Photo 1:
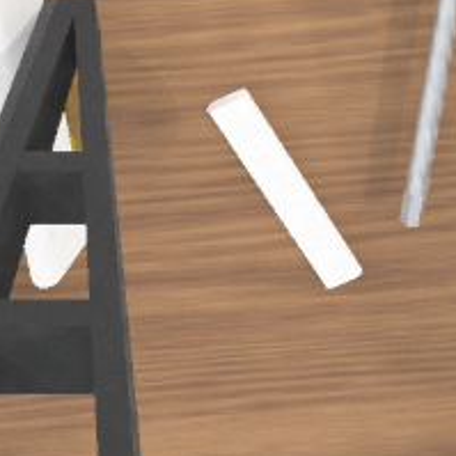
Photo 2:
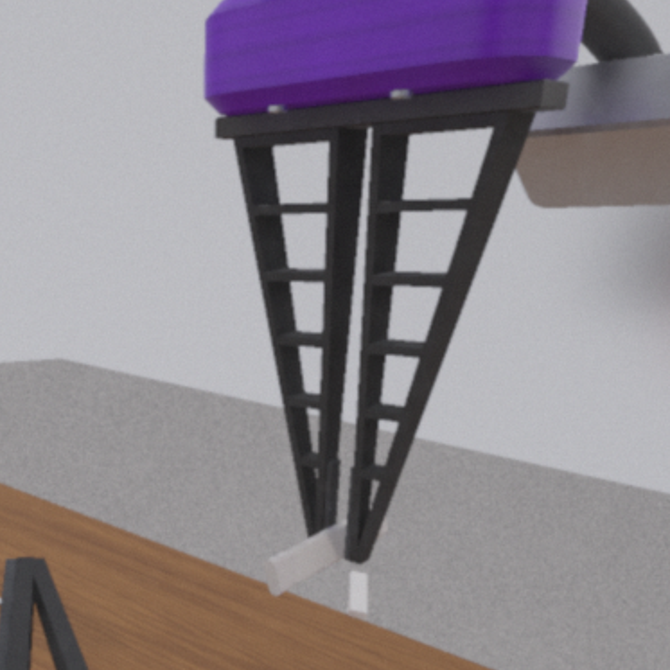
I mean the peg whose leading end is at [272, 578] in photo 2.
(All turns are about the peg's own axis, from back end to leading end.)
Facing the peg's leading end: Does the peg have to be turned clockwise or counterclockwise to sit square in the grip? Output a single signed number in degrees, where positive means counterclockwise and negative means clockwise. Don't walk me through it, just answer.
-19
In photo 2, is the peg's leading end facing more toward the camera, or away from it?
Toward
